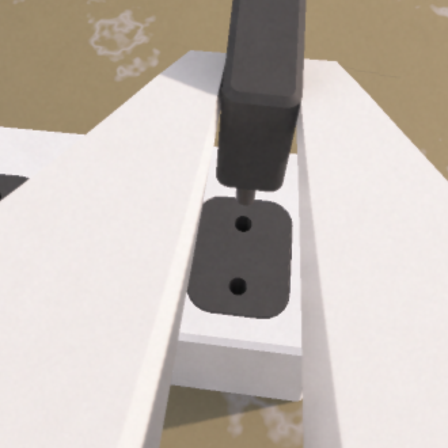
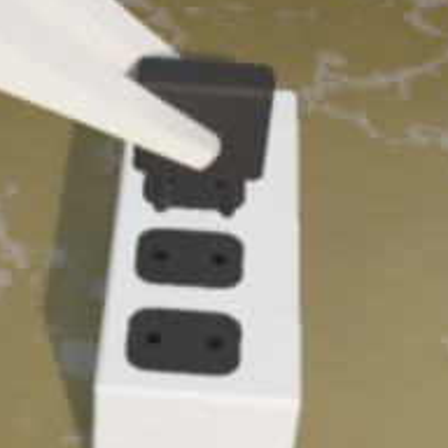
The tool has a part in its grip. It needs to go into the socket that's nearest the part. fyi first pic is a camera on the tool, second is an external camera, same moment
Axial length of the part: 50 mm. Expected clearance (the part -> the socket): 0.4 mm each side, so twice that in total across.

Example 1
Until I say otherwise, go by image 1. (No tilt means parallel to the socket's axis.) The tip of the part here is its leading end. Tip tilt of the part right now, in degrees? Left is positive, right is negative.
+2°
